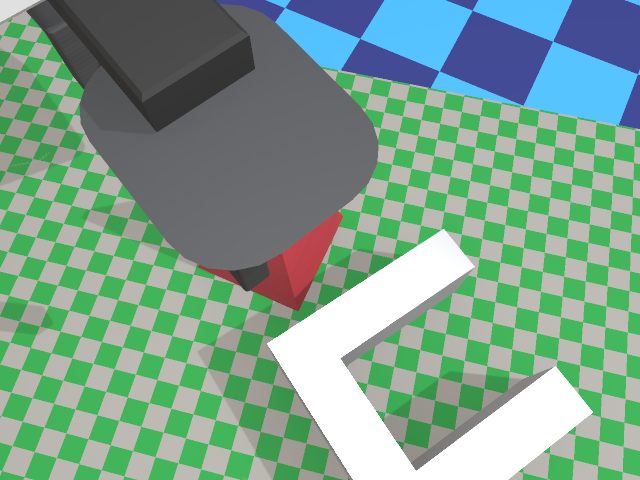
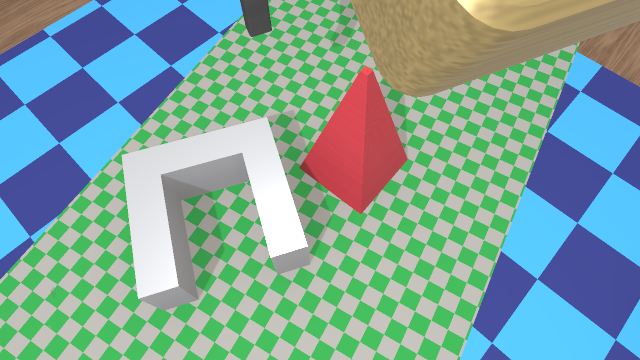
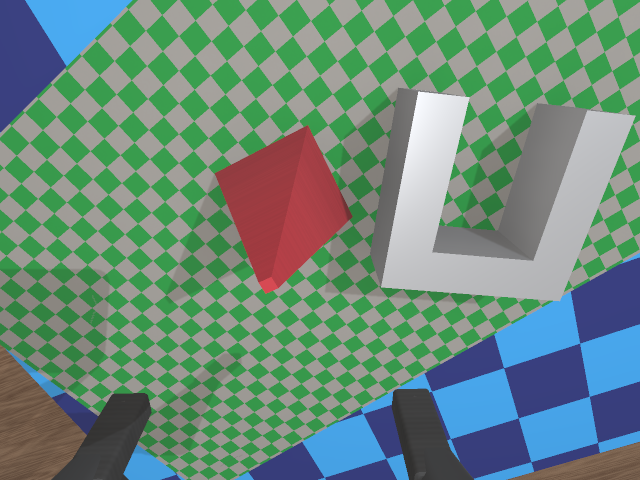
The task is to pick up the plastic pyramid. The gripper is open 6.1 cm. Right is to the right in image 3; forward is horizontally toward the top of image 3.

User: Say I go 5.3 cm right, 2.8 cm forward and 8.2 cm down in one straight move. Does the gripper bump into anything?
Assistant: Yes
